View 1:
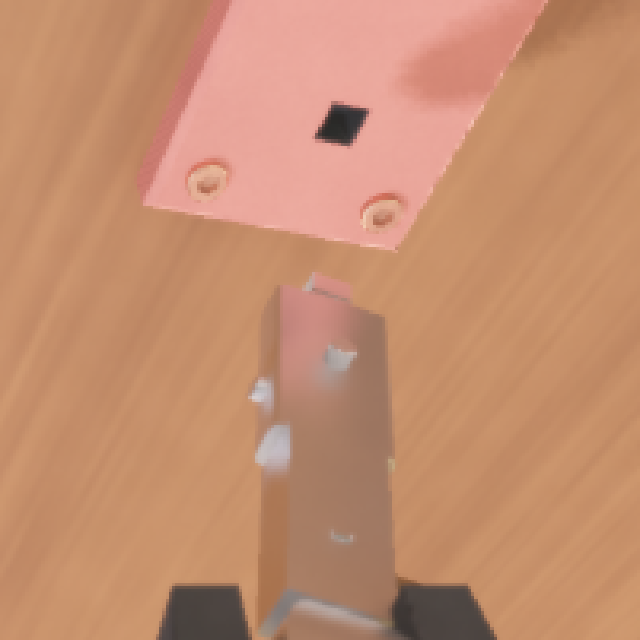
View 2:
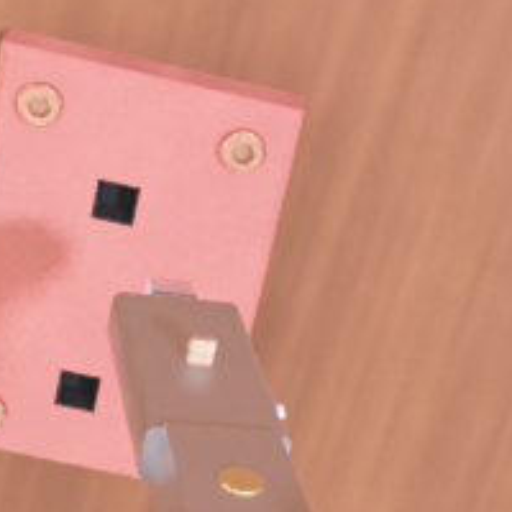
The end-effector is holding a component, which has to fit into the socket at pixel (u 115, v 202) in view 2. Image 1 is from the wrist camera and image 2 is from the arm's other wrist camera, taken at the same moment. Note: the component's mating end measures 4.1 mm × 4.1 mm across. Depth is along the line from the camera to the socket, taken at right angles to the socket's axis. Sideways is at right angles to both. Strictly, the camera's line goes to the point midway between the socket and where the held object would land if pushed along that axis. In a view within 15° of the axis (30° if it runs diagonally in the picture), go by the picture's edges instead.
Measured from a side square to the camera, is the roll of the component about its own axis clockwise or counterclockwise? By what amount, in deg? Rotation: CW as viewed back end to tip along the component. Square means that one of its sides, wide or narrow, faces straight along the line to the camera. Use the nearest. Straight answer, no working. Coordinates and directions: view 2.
26° clockwise
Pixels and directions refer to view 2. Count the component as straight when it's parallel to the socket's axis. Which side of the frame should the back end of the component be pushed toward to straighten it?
Left
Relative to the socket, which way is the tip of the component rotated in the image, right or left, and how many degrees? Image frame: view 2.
Left, 15 degrees
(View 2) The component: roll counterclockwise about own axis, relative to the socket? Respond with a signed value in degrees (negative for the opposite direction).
+1
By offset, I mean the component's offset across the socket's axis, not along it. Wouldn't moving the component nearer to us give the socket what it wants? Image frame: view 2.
No
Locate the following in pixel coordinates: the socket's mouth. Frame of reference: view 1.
(342, 124)
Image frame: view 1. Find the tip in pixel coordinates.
(323, 293)
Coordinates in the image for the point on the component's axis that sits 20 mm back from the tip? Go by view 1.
(323, 411)
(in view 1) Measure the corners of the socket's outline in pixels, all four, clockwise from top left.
(333, 103), (369, 110), (350, 145), (315, 138)
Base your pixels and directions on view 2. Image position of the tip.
(165, 296)
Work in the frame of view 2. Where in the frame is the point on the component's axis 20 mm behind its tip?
(199, 408)
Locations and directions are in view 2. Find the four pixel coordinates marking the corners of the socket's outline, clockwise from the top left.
(99, 180), (138, 189), (131, 225), (92, 216)
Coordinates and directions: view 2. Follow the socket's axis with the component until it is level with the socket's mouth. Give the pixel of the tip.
(194, 187)
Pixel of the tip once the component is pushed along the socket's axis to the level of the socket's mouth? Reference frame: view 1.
(261, 141)
